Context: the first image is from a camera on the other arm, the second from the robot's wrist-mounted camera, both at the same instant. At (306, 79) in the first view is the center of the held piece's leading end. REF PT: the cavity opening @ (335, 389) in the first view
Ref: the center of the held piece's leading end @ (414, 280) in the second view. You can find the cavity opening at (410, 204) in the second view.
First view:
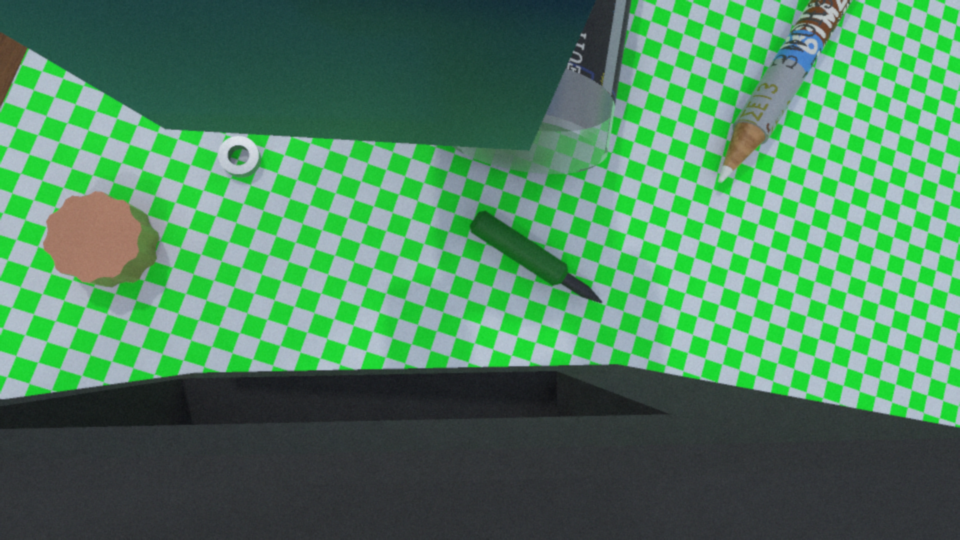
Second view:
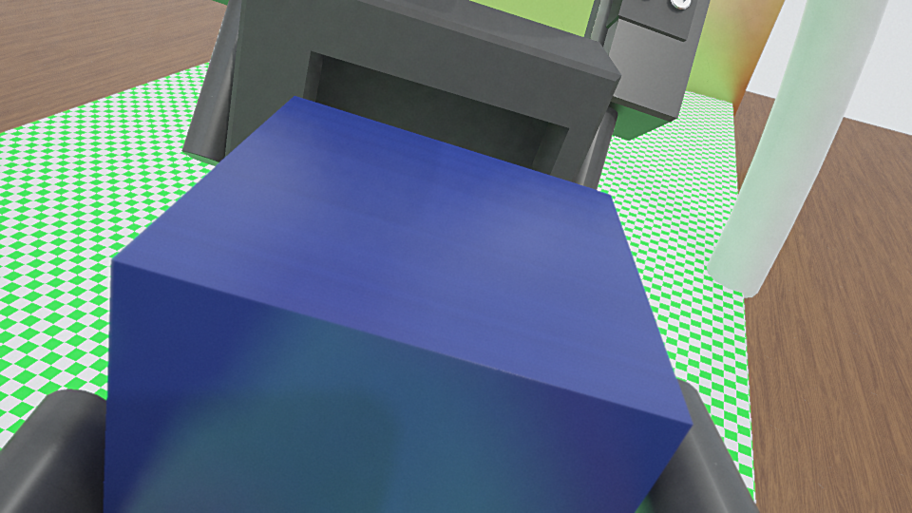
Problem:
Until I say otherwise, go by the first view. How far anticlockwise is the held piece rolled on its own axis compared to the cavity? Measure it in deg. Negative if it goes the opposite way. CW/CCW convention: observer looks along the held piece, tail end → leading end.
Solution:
0
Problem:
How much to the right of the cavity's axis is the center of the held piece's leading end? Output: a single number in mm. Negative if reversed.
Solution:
-3.0
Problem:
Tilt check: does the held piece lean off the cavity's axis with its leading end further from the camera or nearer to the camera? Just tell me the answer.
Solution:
Further
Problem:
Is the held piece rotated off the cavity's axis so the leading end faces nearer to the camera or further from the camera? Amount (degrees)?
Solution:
Further, 3°
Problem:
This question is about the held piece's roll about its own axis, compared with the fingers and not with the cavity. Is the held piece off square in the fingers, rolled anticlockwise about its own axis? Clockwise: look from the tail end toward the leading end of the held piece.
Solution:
No
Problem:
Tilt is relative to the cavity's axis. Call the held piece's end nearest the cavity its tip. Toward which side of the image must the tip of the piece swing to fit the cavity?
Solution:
Right
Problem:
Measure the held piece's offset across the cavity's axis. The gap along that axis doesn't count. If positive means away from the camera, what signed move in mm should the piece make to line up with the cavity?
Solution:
+2.3 mm
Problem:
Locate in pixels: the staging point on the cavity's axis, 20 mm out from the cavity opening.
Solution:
(335, 194)
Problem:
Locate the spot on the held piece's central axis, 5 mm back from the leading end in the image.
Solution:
(309, 30)
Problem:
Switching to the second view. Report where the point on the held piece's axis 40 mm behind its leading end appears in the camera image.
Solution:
(369, 458)
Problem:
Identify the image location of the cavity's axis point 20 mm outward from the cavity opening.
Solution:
(402, 254)
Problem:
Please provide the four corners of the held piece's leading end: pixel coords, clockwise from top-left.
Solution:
(294, 95), (611, 194), (506, 422), (250, 351)
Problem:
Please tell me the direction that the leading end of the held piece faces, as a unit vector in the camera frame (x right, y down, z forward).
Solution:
[0.07, -0.48, 0.87]
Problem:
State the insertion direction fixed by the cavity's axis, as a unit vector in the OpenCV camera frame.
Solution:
[0.02, -0.54, 0.84]
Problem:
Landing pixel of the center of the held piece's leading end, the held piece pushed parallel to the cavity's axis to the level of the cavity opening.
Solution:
(424, 196)
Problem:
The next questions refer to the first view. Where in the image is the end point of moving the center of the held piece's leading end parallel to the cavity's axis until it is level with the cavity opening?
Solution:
(304, 392)
